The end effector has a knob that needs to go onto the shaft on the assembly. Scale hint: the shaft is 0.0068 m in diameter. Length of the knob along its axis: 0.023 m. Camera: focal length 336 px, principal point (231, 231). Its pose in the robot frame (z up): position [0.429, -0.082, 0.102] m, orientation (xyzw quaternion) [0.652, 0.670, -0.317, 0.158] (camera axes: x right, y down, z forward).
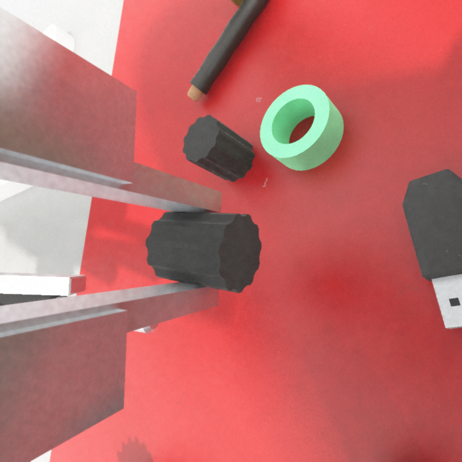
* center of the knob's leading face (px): (171, 245)
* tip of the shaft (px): (154, 320)
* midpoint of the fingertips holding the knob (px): (201, 247)
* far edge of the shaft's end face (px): (159, 320)
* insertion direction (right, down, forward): [-0.90, 0.00, 0.44]
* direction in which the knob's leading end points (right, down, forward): [-0.82, -0.05, 0.56]
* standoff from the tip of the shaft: 3 mm
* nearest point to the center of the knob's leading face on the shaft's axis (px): (165, 322)
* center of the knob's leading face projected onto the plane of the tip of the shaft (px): (161, 245)

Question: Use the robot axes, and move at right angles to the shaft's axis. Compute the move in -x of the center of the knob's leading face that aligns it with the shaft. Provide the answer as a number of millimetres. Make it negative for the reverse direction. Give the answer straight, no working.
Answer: -20

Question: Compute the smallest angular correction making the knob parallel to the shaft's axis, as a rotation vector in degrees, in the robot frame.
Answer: [-7, 1, 5]

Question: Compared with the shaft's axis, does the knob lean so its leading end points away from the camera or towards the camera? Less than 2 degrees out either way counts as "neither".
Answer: away

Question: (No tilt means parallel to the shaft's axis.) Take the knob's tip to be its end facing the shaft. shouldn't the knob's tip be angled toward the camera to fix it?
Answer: yes

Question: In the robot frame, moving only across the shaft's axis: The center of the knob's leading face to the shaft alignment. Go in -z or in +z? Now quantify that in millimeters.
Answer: -z, 2 mm

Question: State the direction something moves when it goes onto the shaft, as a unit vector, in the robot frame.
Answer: [0.00, -0.97, 0.23]

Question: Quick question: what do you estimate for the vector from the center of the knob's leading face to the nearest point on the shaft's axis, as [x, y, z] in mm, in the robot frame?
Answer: [20.4, -0.4, -1.6]

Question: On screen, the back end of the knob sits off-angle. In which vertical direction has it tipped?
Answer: Down

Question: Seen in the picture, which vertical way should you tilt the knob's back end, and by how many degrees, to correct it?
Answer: Up, 5°
